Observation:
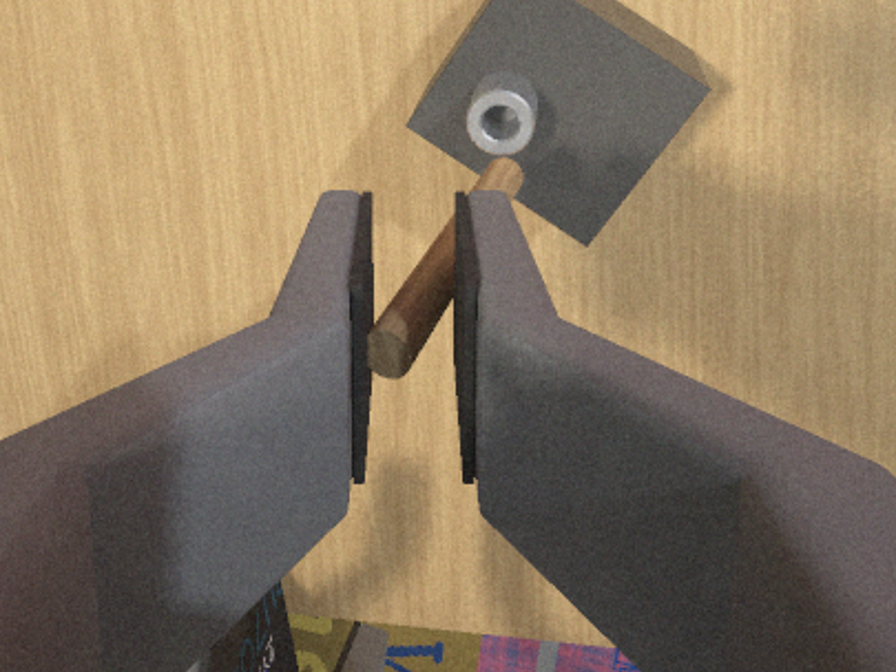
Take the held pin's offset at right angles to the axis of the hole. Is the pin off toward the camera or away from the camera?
away from the camera
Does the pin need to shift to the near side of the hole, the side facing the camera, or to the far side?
near
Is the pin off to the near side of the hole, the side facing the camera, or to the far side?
far
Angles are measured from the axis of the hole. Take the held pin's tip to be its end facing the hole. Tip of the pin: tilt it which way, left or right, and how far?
11° to the left
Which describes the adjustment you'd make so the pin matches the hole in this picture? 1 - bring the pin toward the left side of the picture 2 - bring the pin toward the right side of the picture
1
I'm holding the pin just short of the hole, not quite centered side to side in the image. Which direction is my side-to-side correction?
Leftward.
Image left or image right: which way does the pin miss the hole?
Image right
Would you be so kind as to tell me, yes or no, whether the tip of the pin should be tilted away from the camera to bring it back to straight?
Yes
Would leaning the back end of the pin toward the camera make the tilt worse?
No
